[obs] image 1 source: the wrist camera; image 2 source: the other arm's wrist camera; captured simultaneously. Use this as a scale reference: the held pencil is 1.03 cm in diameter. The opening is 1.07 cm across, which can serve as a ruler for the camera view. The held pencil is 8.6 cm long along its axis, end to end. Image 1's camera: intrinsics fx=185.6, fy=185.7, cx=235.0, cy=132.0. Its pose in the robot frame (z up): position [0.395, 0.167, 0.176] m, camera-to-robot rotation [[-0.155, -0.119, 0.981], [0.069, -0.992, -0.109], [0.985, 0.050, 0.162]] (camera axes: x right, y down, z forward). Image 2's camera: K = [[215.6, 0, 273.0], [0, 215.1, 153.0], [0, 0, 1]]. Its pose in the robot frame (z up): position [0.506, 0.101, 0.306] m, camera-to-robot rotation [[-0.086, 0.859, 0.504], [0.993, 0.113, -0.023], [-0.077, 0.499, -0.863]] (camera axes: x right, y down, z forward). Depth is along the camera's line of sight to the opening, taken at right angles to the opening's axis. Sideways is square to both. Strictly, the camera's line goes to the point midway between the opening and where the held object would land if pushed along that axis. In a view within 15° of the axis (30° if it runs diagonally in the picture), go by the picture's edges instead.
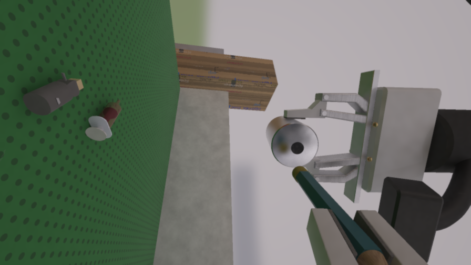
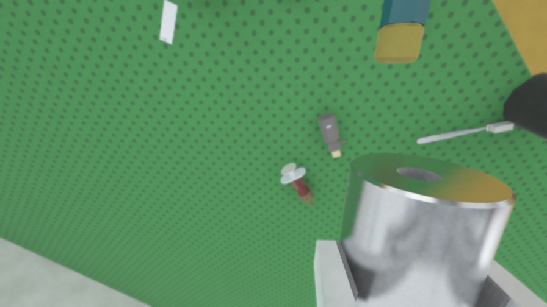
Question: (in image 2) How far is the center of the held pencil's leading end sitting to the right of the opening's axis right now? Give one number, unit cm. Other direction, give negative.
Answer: -1.1
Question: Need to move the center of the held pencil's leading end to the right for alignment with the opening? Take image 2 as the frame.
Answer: Yes
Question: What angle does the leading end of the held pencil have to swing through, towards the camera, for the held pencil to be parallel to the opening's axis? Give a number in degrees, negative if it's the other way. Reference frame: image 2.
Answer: 3
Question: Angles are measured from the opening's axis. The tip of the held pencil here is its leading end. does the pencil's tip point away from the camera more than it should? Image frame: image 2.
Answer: yes
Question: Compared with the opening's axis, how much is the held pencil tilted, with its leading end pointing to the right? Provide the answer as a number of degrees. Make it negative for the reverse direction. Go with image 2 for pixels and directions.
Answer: -2
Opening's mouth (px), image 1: (297, 148)
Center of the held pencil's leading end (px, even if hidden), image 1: (299, 172)
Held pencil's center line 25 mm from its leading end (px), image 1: (312, 189)
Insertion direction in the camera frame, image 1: [0.09, -0.18, 0.98]
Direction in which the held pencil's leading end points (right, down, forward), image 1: [0.02, -0.18, 0.98]
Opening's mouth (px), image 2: (418, 173)
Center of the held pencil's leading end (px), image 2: (394, 62)
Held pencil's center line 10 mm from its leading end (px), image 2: (402, 19)
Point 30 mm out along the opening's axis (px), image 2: (444, 59)
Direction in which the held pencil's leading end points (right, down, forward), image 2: [-0.02, 0.94, 0.35]
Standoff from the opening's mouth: 3.0 cm
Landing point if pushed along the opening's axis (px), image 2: (376, 166)
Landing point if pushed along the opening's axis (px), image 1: (290, 158)
